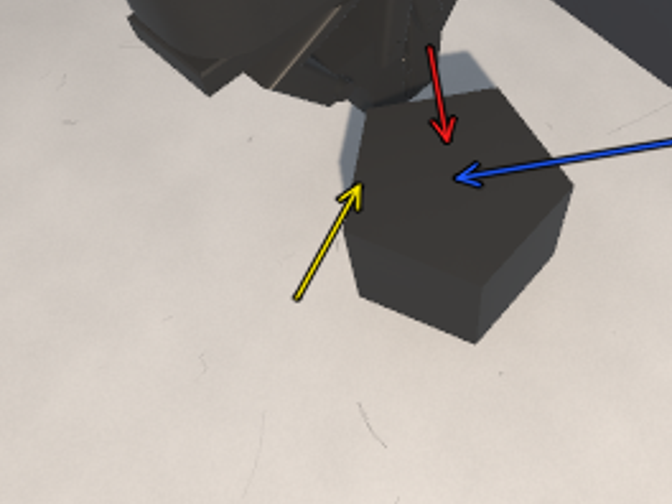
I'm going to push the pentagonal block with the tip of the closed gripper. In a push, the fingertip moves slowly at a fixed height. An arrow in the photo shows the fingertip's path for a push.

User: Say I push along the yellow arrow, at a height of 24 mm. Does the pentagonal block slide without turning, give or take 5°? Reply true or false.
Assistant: false
